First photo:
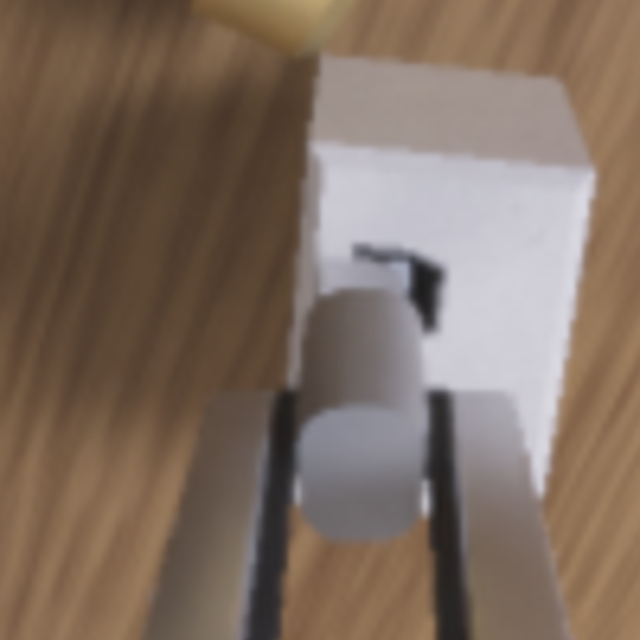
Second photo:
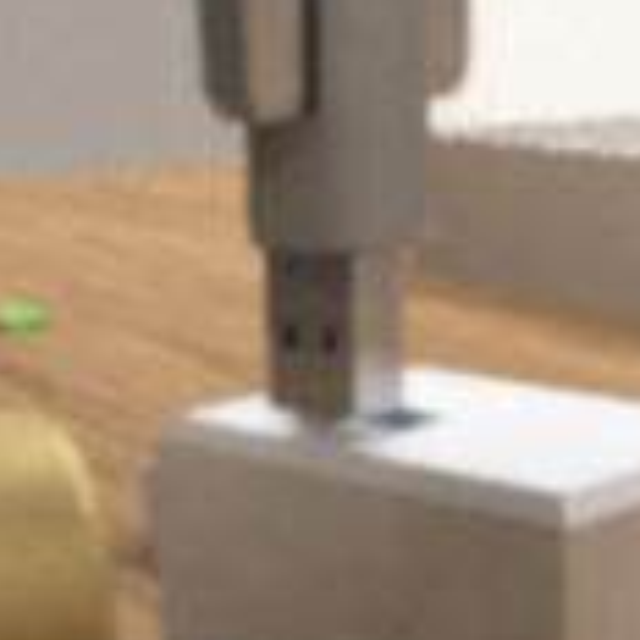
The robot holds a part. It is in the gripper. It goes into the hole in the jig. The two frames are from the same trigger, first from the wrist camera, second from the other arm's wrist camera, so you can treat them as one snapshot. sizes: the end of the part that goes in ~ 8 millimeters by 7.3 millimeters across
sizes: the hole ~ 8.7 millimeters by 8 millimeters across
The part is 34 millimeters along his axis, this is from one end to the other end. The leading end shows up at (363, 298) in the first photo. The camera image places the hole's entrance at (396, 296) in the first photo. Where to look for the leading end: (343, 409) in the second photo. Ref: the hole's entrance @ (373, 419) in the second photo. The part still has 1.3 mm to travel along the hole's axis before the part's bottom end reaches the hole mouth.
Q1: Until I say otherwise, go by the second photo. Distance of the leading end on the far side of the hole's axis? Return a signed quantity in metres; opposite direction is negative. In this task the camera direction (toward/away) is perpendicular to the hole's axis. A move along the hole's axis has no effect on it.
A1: -0.002

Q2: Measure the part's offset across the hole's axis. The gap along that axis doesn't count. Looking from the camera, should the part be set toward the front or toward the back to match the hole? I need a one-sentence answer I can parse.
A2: It should be set toward the back.

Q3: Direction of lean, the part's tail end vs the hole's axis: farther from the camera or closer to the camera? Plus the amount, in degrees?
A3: 1° farther

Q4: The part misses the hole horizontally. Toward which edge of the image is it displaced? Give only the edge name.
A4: left

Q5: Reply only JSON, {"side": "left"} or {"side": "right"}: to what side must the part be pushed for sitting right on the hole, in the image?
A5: {"side": "right"}
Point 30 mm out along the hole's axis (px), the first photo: (398, 447)
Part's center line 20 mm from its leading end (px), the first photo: (362, 392)
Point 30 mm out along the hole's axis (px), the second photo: (364, 2)
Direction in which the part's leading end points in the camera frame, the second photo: [0.05, 0.98, 0.21]
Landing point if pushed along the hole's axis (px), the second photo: (344, 426)
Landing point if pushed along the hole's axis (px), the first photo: (363, 293)
